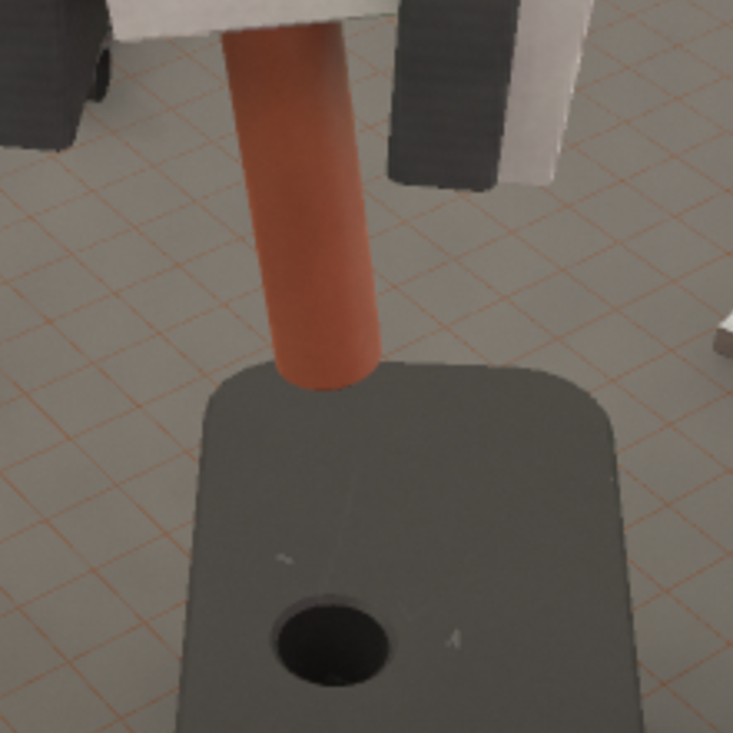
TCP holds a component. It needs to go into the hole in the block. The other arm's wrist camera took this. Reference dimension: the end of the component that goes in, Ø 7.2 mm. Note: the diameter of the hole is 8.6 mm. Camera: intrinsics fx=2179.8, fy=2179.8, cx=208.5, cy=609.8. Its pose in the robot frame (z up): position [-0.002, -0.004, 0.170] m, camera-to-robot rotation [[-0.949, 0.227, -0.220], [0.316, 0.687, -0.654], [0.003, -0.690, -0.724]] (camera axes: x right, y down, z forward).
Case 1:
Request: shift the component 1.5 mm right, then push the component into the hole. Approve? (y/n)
No. Tilt the component's tail end 9° right, pivoting on its bottom. Then make that move, and slide it straight in.
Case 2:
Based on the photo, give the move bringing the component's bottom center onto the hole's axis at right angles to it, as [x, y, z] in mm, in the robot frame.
[-1.5, 0.3, 0.0]
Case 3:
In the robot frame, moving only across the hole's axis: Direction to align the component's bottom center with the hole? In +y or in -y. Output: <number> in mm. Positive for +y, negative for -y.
0.3
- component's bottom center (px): [330, 364]
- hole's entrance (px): [333, 639]
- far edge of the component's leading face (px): [331, 337]
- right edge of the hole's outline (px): [389, 643]
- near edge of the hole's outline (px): [331, 681]
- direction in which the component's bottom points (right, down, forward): [0.15, 0.68, 0.72]
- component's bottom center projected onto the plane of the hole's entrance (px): [314, 641]
